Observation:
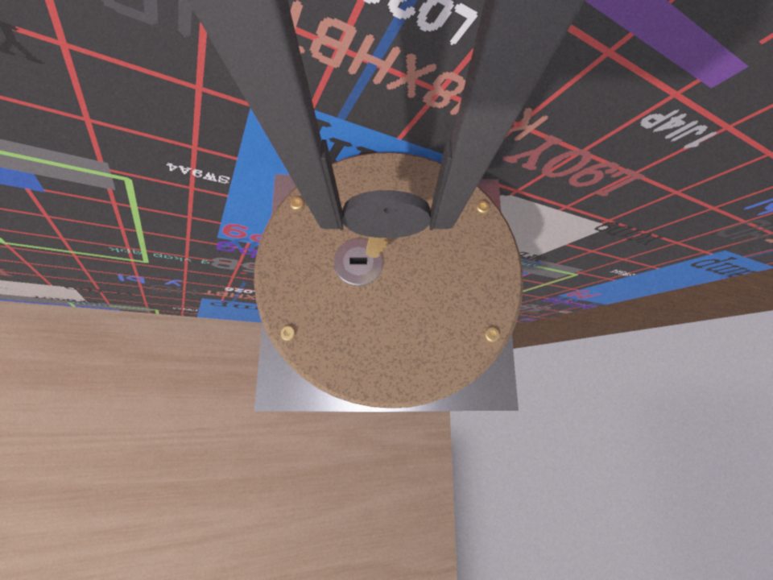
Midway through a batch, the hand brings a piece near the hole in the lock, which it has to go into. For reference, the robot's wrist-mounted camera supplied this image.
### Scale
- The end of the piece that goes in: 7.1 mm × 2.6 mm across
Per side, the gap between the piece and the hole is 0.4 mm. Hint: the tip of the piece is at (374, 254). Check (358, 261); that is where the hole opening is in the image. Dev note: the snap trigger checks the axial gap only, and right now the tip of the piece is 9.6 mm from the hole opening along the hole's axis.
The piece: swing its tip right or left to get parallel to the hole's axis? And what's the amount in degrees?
6° right
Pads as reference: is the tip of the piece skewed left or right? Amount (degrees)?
8° left
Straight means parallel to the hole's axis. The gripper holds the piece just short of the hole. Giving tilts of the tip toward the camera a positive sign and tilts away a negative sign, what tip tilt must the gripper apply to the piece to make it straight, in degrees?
+2°
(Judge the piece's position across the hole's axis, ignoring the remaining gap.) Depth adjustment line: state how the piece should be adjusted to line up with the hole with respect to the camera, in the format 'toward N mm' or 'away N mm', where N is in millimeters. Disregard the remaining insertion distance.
away 0.9 mm
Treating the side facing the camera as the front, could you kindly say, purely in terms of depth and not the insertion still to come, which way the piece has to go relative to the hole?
Toward the back
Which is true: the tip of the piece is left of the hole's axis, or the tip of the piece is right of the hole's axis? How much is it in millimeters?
6.7 mm right
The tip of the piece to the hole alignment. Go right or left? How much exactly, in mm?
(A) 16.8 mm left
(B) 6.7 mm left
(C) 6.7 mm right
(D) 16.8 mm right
B
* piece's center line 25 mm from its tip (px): (381, 231)
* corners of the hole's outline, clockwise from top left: (349, 257), (367, 257), (367, 264), (349, 264)
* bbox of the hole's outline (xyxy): [349, 257, 367, 264]
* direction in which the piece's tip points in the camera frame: [-0.14, 0.24, 0.96]
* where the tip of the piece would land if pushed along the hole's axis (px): (373, 262)
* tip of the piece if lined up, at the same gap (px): (357, 252)
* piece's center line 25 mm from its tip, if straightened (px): (374, 228)
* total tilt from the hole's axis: 6°
